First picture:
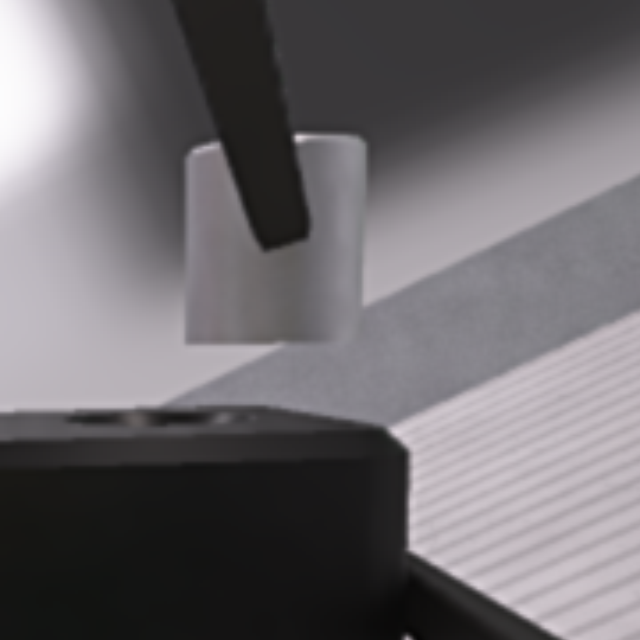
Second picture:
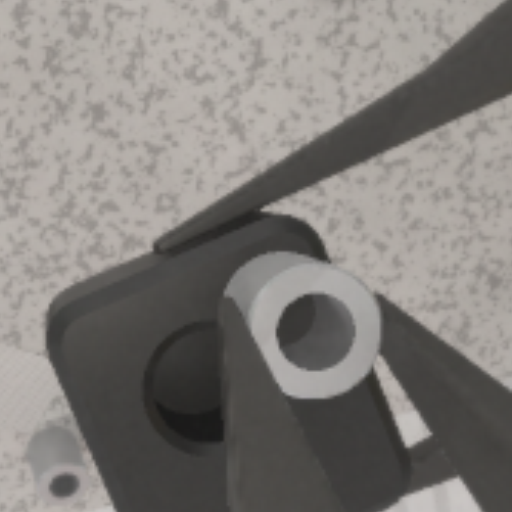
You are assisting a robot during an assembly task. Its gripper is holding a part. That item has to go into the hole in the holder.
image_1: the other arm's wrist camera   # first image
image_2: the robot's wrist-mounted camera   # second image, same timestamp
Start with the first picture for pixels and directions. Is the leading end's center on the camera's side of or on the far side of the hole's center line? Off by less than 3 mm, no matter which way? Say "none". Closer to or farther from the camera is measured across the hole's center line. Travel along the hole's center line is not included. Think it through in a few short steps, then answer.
The first picture: leading end at [271, 342], hole at [156, 418]
The second picture: leading end at [280, 312], hole at [212, 389]
Let g be the gap along the axis, d the offset away from the first picture's camera, and s the offset to the right in the first picture
s ≈ 11.8 mm
In the first picture it looks 7.7 mm out along the axis: 1.0 g + 0.07 d = 7.7
In the second picture it looks 14.4 mm across the axis (right is positive): -0.85 d + 0.53 s = 14.4
Solving: g = 8.4 mm, d = -9.6 mm
Answer: camera's side
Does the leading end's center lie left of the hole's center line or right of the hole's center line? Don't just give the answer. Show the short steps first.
Leading end at [271, 342], hole at [156, 418]
Gap along the axis ≈ 8.5 mm
Pushed straight in, it lands at [269, 424]
Its miss has a component of 113.3 px right
Scale that way ≈ 9.59 px/mm
Offset = 113.3 / 9.59 = 11.8 mm
Answer: right
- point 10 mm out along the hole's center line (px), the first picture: [156, 330]
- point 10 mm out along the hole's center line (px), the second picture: [223, 403]
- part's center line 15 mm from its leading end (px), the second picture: [306, 326]
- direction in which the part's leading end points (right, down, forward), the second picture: [0.00, -0.10, 0.99]
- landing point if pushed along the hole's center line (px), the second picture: [268, 304]
